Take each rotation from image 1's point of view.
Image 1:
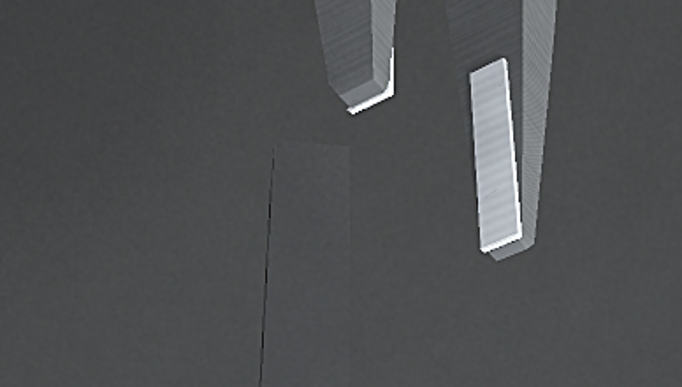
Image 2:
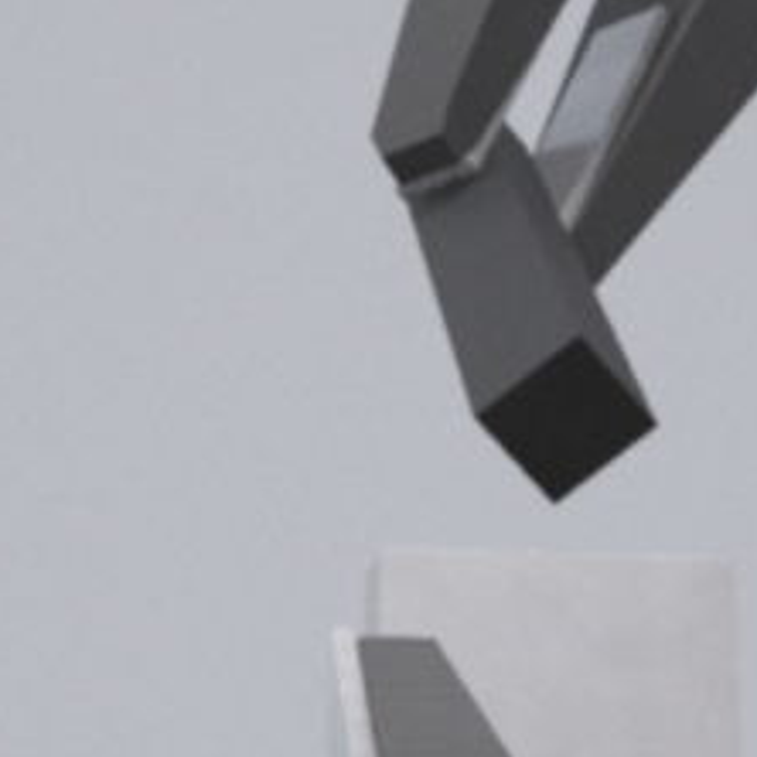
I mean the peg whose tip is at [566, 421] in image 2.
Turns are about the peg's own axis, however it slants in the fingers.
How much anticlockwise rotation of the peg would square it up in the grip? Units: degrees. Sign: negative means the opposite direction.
8

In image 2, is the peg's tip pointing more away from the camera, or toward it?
toward
